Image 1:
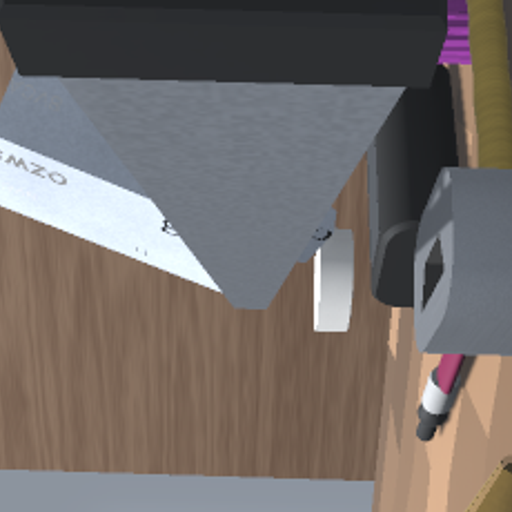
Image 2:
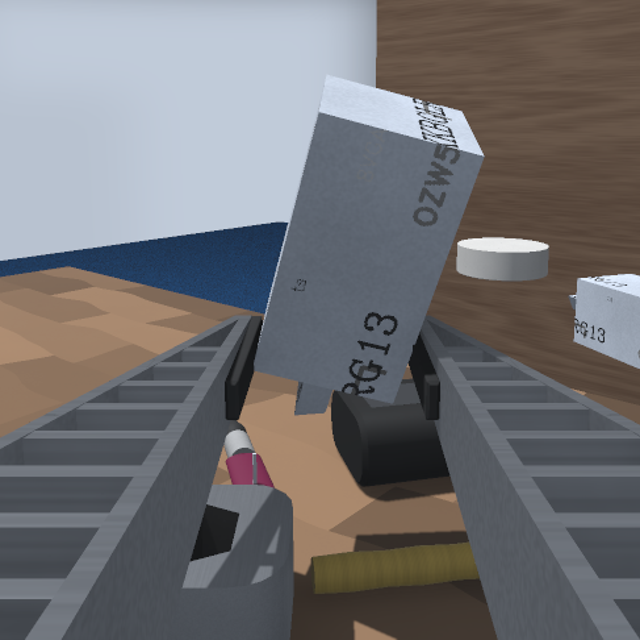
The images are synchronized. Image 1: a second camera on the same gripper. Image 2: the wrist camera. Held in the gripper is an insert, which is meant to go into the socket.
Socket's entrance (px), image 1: (432, 271)
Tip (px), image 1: (323, 235)
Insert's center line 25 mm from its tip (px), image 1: (208, 187)
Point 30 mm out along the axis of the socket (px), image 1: (256, 265)
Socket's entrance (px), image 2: (213, 531)
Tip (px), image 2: (311, 393)
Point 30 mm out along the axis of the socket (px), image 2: (208, 375)
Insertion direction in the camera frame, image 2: [0.00, 0.99, 0.16]
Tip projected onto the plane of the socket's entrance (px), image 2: (311, 467)
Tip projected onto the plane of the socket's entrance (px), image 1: (407, 237)
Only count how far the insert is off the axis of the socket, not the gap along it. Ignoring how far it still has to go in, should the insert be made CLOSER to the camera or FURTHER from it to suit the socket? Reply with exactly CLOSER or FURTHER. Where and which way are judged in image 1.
CLOSER
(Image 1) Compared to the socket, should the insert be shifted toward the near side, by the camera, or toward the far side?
Toward the near side, 30 mm.
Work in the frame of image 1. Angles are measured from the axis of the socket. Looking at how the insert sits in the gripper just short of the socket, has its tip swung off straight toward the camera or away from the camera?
Its tip has swung 9° away from the camera.
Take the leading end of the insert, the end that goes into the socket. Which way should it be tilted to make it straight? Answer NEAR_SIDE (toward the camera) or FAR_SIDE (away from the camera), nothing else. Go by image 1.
NEAR_SIDE
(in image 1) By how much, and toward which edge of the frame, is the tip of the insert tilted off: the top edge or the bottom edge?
20° toward the bottom edge
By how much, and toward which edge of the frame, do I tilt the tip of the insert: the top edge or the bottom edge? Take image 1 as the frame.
20° toward the top edge
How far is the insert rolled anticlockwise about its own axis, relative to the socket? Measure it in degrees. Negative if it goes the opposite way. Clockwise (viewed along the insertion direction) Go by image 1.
0
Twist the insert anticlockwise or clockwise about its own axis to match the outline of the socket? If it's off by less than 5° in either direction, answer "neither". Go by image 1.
neither
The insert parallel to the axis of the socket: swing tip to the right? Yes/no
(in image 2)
Yes
